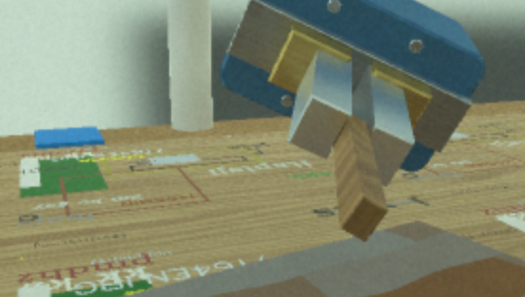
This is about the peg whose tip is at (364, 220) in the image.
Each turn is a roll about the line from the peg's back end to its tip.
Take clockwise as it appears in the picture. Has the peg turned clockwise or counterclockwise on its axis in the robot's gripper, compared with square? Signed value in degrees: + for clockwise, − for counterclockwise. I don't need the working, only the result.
+6.0
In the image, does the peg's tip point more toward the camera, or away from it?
toward
